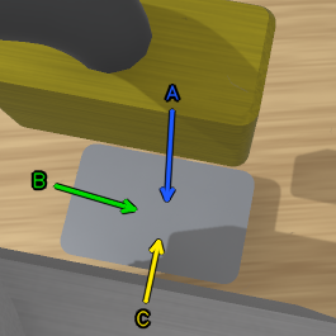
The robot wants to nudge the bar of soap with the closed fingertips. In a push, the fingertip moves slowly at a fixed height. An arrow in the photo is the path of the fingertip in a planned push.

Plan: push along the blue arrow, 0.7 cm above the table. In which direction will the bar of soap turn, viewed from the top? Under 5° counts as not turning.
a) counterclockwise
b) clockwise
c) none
c
